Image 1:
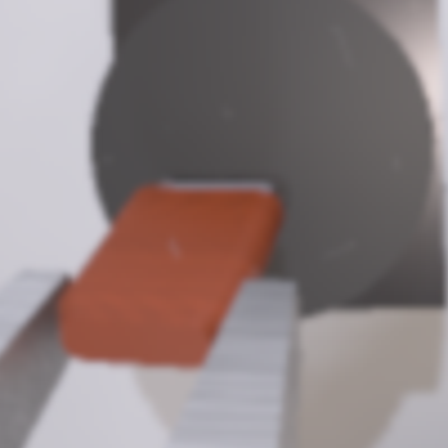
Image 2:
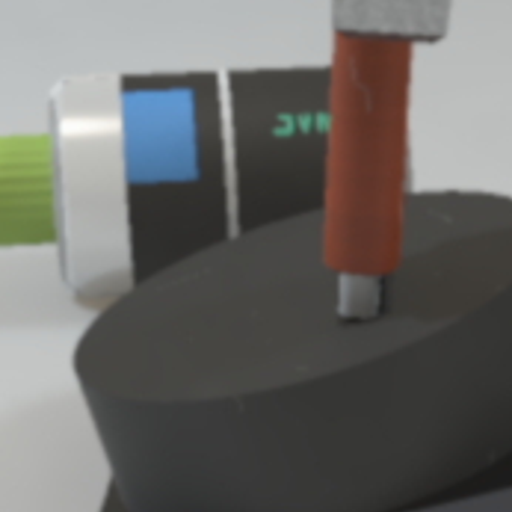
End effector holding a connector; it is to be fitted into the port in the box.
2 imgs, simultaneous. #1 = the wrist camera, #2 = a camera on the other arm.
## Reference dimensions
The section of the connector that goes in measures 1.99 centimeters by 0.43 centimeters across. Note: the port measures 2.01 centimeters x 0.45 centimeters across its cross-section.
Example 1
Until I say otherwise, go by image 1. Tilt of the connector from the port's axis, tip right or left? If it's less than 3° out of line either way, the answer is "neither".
neither
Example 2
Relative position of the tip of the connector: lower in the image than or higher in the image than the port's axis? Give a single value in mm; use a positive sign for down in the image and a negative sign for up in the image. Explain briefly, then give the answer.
Tip at (215, 194), port at (225, 195)
Gap along the axis ≈ 1.0 mm
Pushed straight in, it lands at (216, 194)
Its miss has a component of 1.0 px up in the image
Scale that way ≈ 5.92 px/mm
Offset = 1.0 / 5.92 = 0.2 mm
Answer: -0.2
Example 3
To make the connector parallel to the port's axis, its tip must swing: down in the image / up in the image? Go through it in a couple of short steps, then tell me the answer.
Tip at (215, 194)
30 mm back along its center line: (168, 279)
If it were straight, that would be at (170, 214)
The difference has a component of 67.6 px down in the image
At about 6.99 px/mm, that's 67.6 / 6.99 = 9.7 mm
Its back end leans asin(9.7 / 30) = 19° that way, so its tip points up in the image
Answer: Down
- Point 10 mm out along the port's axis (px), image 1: (212, 201)
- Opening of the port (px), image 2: (366, 288)
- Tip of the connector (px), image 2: (361, 285)
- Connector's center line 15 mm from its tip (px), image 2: (368, 164)
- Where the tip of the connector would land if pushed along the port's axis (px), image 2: (364, 293)
